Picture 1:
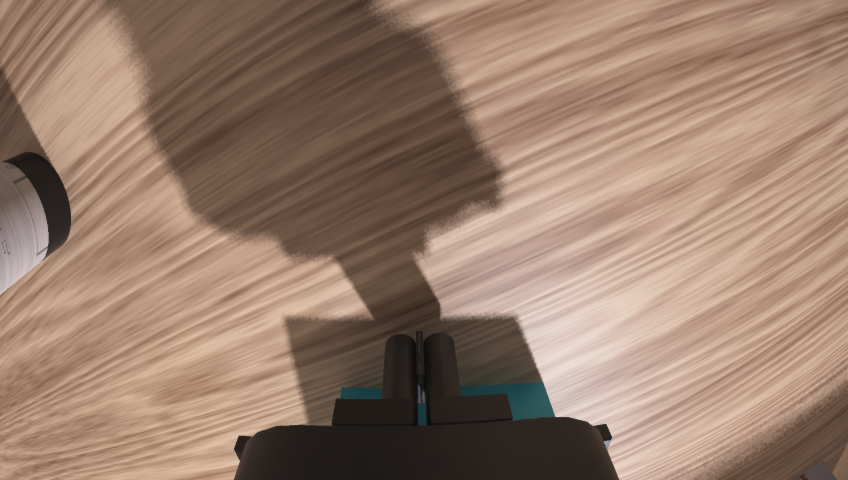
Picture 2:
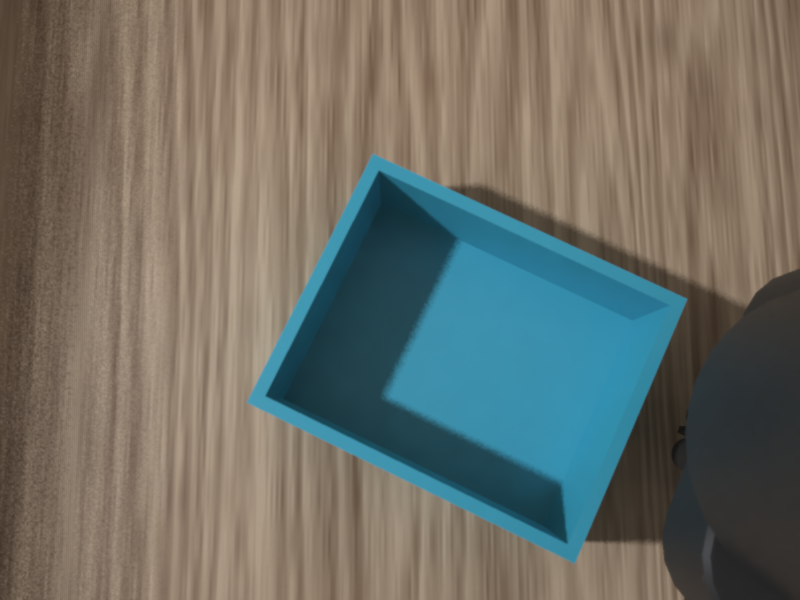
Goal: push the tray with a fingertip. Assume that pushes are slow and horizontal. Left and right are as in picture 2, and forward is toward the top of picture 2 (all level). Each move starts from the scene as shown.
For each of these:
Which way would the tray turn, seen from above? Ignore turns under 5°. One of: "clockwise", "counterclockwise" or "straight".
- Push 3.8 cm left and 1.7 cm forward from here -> straight
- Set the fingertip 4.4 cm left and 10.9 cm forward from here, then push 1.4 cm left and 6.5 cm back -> clockwise
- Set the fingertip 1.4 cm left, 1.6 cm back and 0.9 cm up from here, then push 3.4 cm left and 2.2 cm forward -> straight
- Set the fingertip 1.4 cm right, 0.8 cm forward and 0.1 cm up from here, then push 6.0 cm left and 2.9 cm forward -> counterclockwise
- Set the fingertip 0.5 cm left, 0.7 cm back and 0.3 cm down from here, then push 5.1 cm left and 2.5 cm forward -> straight
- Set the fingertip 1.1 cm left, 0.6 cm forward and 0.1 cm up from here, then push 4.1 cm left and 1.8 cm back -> clockwise
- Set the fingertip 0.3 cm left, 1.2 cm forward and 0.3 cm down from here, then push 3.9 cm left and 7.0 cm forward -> counterclockwise
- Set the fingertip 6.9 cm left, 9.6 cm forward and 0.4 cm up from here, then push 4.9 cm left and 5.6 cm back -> counterclockwise
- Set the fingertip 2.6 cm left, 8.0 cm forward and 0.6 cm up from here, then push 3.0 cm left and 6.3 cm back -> clockwise
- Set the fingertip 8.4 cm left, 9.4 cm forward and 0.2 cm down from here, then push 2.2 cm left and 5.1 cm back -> counterclockwise
